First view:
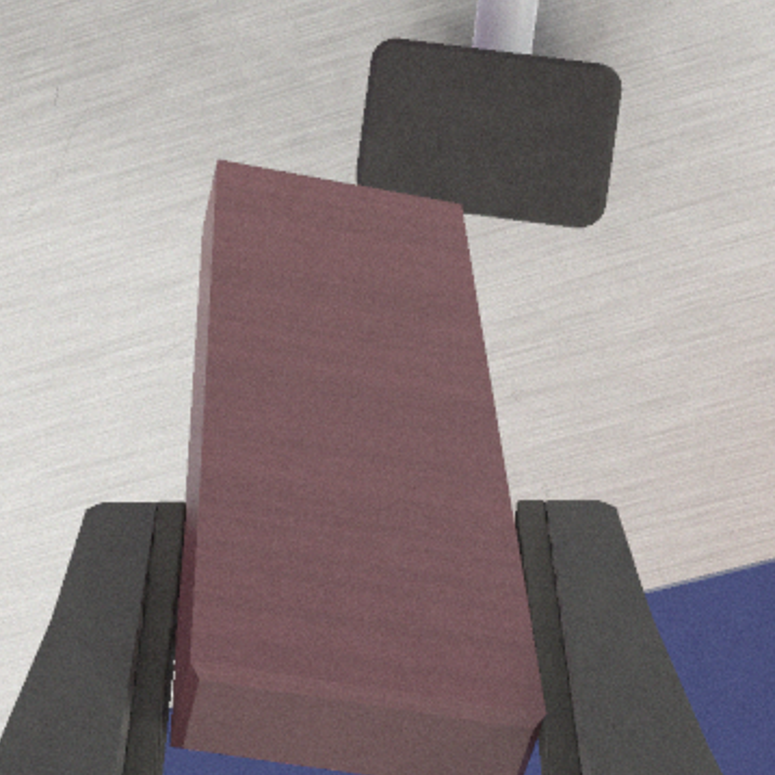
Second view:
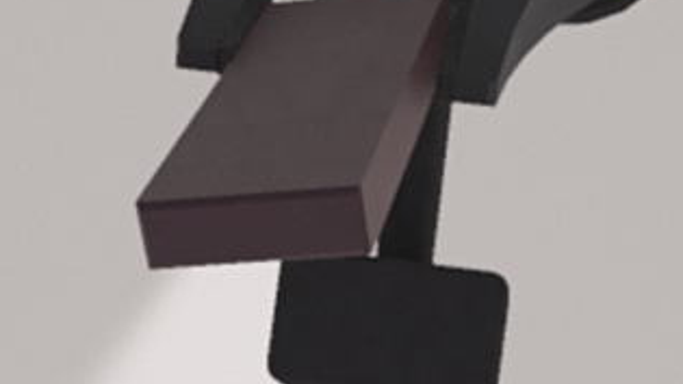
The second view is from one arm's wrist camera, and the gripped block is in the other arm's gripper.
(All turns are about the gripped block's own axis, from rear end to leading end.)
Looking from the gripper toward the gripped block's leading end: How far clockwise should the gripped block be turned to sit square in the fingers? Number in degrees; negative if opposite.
-13
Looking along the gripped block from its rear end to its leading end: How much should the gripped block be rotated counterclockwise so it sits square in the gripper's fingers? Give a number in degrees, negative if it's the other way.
13
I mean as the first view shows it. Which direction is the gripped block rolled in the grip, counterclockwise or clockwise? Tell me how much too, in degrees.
clockwise, 13°
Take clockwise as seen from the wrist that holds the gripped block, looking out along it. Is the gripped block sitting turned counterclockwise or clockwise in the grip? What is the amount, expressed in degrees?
clockwise, 13°
